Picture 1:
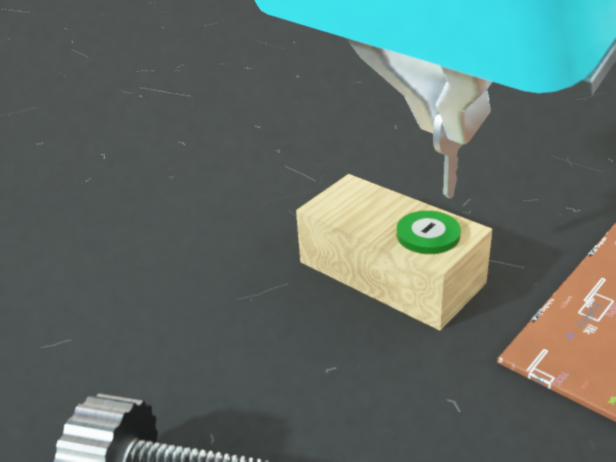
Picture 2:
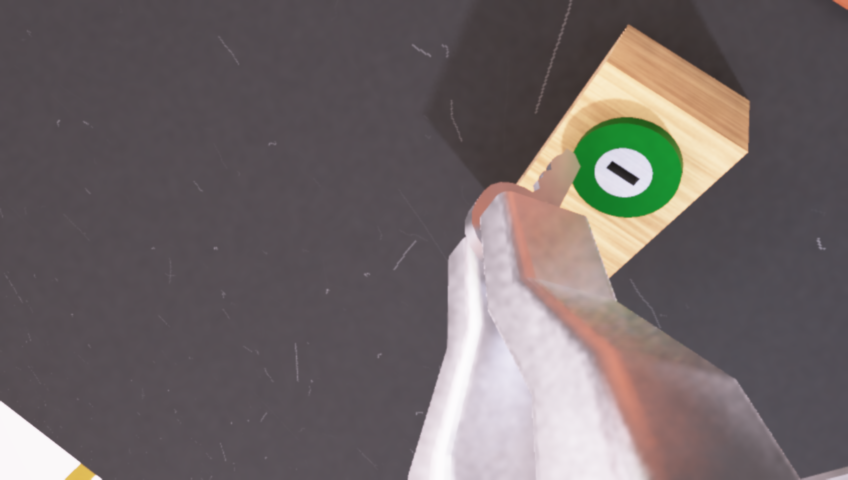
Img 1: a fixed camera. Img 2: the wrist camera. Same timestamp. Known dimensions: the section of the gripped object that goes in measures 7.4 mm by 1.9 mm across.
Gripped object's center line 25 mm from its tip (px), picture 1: (452, 143)
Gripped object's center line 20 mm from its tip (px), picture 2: (543, 199)
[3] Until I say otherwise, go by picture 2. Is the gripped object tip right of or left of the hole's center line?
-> Left
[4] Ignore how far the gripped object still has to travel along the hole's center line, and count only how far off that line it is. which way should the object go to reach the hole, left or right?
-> right
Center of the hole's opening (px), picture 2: (622, 173)
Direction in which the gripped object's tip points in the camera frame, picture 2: [0.44, -0.59, 0.68]
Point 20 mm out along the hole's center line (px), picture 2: (606, 217)
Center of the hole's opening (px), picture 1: (428, 228)
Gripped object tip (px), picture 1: (450, 196)
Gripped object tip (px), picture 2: (568, 153)
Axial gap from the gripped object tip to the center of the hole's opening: 0.0080 m
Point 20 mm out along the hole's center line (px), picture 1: (430, 186)
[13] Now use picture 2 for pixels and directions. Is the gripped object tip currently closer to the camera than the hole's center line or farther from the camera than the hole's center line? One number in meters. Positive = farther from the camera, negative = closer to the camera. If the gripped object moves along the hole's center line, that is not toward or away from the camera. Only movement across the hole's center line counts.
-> -0.0043
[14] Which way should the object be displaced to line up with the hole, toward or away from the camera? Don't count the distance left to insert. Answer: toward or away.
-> away
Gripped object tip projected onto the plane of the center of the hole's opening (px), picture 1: (449, 213)
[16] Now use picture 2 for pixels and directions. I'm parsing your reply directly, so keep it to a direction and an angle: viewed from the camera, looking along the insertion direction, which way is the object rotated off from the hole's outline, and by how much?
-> clockwise 3°
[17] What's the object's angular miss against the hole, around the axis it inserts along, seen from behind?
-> 3 degrees clockwise
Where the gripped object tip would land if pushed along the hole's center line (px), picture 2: (576, 138)
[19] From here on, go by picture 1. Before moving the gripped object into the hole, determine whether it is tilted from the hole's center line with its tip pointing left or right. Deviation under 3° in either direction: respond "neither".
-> neither
